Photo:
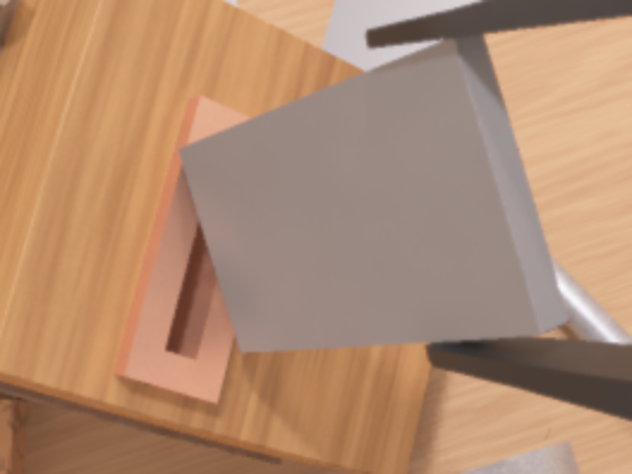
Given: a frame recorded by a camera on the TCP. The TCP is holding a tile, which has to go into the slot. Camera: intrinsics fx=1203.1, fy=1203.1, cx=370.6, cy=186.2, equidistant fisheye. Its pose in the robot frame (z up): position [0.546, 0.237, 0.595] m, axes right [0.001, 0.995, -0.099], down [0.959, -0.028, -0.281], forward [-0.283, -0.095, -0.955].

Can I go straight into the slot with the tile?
No. Swing the tile's back end 4° toward the bottom of the picture and 4° to the far side, pivoting on its tip. Twist it 34° clockwise, as seen from its back end. Then push it straight in.

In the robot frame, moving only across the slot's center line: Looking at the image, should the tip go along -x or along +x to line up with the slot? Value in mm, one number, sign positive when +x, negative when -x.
0.4

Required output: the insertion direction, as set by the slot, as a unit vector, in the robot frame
[-0.16, -0.69, -0.71]

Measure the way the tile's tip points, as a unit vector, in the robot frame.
[-0.10, -0.62, -0.77]

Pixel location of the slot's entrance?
(208, 249)

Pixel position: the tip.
(220, 247)

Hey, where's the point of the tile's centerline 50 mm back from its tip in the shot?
(380, 211)

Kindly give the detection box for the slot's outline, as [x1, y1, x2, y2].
[164, 140, 250, 360]

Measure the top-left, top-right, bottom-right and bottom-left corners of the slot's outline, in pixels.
(220, 140), (250, 153), (196, 360), (164, 350)

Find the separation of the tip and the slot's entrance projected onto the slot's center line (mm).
3.3 mm

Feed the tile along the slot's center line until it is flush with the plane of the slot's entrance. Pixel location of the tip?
(210, 247)

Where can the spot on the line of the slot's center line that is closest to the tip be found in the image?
(217, 249)
